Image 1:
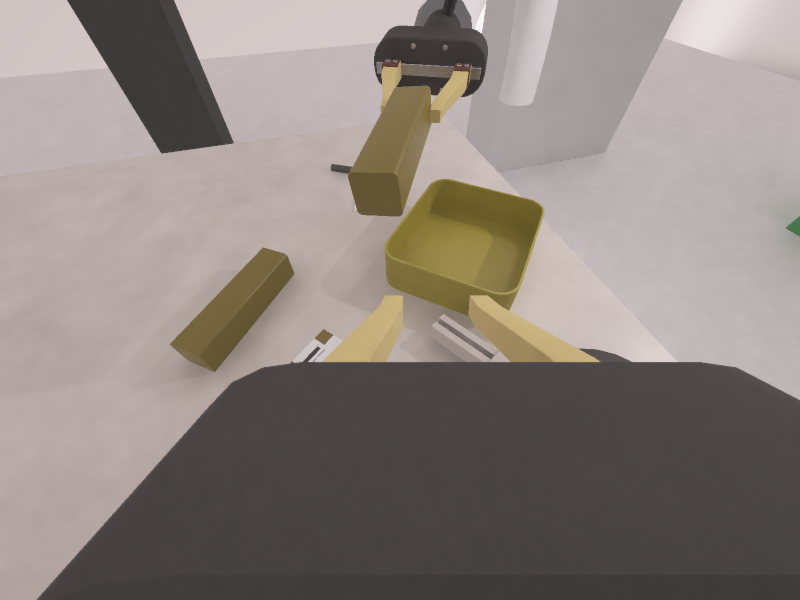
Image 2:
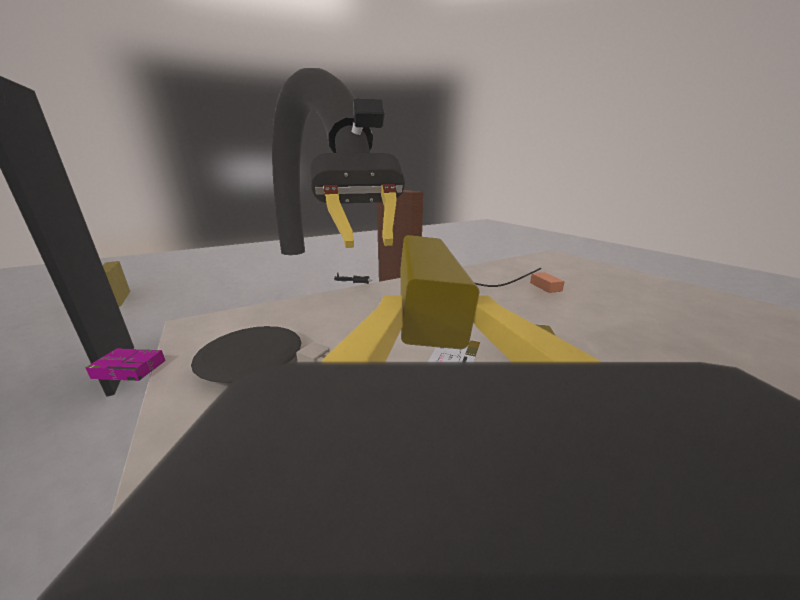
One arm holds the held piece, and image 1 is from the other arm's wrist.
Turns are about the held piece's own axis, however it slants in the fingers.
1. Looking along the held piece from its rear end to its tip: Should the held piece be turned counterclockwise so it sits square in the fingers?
yes
